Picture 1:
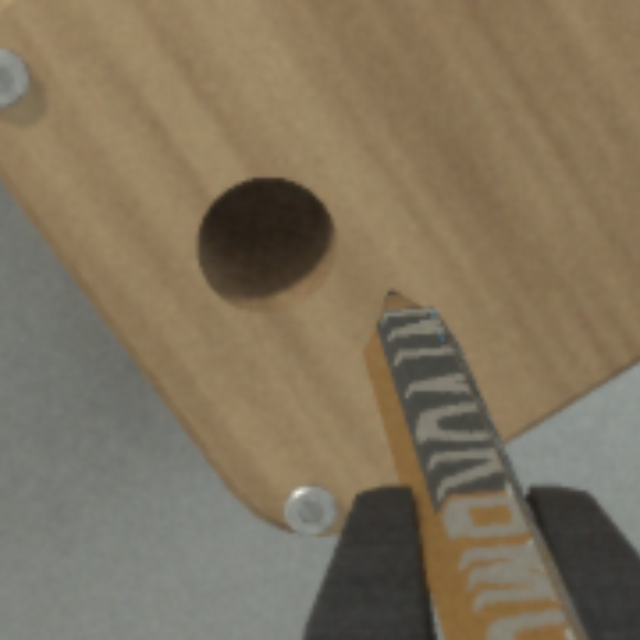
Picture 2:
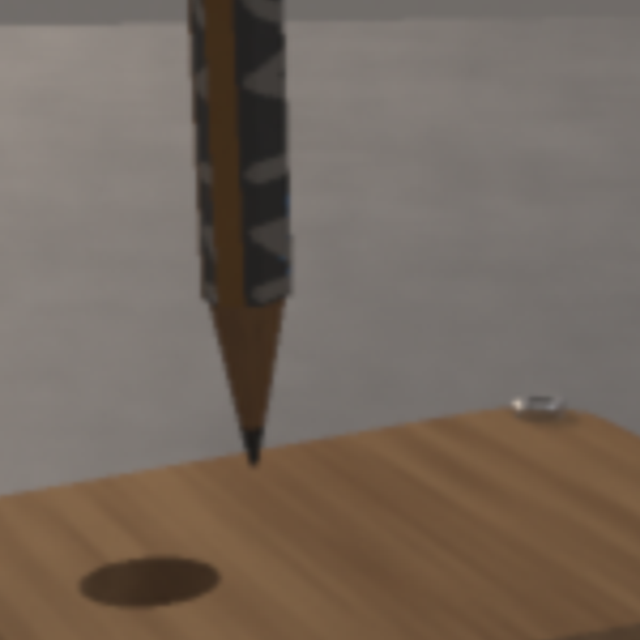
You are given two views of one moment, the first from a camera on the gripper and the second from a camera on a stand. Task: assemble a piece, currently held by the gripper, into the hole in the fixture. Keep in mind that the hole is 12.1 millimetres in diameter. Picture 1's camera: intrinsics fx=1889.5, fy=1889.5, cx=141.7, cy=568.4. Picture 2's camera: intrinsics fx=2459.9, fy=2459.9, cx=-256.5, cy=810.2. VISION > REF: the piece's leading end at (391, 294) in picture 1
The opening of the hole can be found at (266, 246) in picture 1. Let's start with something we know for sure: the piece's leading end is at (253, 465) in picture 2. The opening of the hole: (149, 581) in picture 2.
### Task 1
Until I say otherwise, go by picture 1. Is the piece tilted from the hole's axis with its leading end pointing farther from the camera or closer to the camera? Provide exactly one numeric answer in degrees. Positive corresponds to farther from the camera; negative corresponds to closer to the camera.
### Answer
0
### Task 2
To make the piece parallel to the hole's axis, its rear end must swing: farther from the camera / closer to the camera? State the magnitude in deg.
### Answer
0°
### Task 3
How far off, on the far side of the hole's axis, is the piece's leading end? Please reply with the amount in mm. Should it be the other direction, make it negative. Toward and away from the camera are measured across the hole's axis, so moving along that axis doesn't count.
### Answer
3.7
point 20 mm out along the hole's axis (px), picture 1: (278, 315)
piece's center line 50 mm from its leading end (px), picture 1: (482, 546)
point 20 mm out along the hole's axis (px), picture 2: (135, 353)
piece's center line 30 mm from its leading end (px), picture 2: (238, 89)
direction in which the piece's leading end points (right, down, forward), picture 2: [0.13, 0.90, 0.42]
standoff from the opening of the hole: 10.8 mm
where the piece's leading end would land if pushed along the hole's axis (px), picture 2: (258, 590)
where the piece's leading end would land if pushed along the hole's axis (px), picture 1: (378, 258)
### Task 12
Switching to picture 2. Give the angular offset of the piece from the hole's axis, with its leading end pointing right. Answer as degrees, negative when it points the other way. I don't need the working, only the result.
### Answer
0
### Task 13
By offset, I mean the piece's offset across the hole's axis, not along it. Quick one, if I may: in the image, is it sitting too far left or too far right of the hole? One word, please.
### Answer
right
